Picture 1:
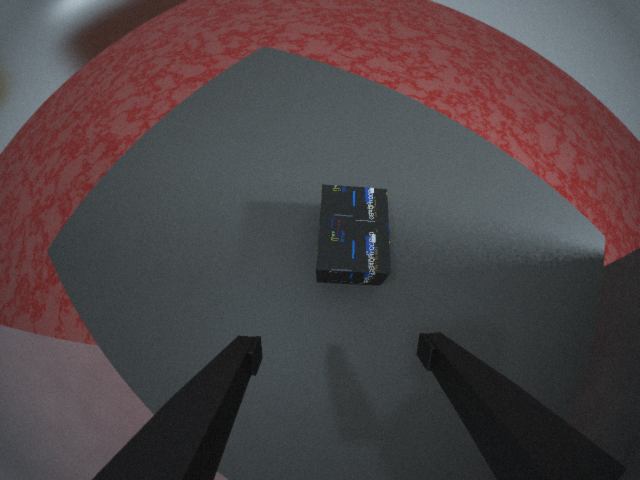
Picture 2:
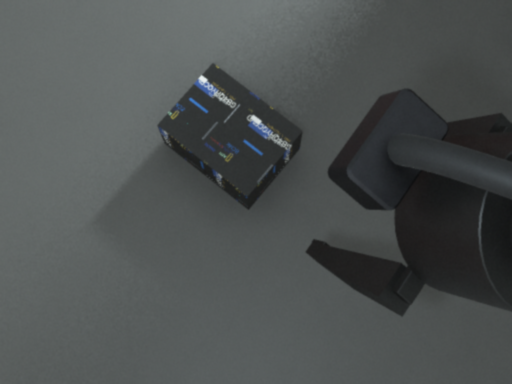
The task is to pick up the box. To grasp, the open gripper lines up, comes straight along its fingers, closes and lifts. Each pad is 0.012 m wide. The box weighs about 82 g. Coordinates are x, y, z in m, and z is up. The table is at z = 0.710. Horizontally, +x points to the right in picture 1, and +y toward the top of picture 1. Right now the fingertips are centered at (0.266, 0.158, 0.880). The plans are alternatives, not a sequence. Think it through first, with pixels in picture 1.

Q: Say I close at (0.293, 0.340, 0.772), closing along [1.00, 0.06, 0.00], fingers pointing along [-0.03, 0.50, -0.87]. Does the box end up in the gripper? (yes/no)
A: Open fingertips: (320, 169) and (385, 167)
Their height above the table: 0.062 m
Way in: clear.
Between the pads: nothing. They close 0.023 m to the side of it.
Answer: no

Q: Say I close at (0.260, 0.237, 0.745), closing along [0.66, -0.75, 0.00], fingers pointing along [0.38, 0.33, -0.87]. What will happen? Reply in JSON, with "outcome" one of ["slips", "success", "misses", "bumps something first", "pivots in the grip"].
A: Open fingertips: (300, 243) and (347, 295)
Their height above the table: 0.035 m
Way in: clear.
The fingers overlap it by 0.015 m from their tips.
They meet a corner or a slope.
That's too steep for friction to hold.
Answer: {"outcome": "slips"}
